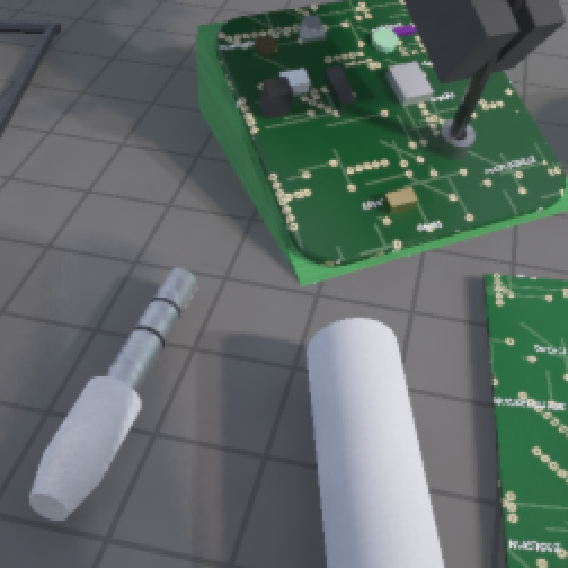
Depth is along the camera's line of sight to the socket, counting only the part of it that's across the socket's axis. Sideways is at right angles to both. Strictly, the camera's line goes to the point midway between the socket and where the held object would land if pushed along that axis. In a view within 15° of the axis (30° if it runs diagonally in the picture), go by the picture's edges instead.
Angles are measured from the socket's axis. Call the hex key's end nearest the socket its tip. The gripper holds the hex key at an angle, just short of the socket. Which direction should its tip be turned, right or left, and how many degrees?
Left, 2 degrees
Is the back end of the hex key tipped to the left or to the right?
left
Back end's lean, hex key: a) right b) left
b
